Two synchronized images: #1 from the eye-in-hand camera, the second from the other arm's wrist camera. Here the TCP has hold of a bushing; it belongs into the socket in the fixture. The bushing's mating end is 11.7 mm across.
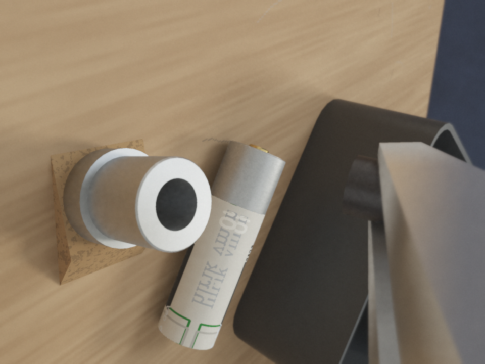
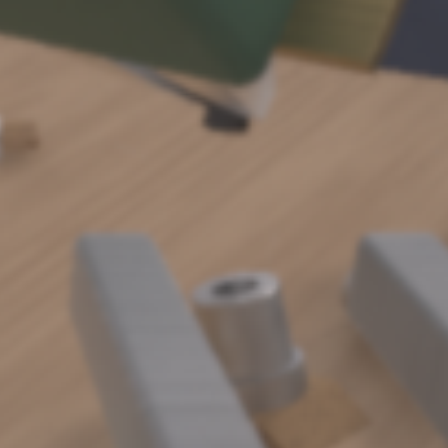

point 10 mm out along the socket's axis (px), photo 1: (206, 208)

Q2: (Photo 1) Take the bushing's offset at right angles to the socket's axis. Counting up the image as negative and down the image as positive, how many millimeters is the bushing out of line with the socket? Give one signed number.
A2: -7 mm

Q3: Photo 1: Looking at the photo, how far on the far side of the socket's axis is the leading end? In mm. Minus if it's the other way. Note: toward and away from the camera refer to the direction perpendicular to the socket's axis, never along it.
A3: 11

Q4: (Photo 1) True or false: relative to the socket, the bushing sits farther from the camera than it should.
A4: True
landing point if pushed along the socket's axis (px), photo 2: (254, 269)
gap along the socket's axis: 39 mm
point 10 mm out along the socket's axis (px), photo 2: (226, 251)

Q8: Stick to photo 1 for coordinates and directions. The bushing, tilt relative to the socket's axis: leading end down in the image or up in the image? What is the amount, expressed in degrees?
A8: 10° up

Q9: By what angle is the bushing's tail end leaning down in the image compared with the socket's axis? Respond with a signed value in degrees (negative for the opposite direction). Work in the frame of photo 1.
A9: 10
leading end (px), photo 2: (224, 128)
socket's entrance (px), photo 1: (177, 204)
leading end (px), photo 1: (352, 184)
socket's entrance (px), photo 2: (234, 287)
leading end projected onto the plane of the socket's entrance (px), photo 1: (212, 177)

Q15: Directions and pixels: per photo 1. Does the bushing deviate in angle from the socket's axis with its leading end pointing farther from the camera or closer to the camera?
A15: closer

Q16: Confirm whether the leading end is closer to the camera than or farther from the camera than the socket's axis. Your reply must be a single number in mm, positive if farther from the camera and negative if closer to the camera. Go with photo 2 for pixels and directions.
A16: 11

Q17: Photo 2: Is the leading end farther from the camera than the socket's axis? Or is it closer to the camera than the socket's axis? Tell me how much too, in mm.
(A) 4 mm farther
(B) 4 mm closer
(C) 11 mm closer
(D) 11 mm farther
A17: D

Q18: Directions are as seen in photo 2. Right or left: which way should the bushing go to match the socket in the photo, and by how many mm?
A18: Left, 6 mm

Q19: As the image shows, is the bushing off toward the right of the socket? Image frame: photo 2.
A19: Yes
